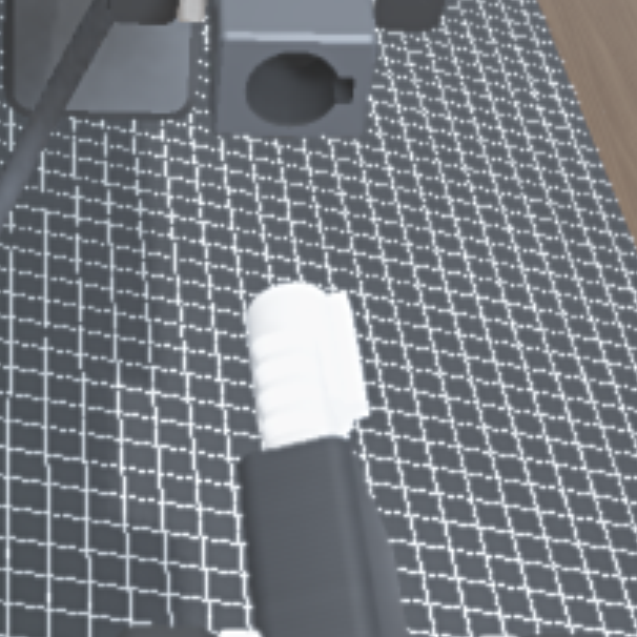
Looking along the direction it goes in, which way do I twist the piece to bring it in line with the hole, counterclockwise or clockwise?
Twist it 21° clockwise.
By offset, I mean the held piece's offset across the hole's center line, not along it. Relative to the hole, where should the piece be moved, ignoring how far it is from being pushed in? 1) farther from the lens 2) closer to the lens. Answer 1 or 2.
2
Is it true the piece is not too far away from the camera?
No
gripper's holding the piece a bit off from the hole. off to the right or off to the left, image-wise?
to the left
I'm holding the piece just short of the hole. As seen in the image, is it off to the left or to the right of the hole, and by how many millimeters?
To the left, 1.5 mm
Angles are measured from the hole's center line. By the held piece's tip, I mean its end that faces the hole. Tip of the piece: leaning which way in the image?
Left
